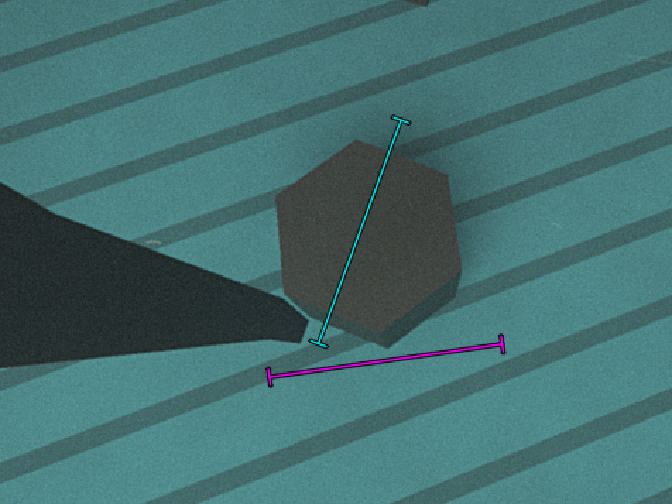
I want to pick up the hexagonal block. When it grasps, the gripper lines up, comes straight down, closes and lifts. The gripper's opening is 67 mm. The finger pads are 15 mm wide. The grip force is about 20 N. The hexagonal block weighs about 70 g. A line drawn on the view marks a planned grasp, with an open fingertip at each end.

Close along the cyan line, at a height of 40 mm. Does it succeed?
No
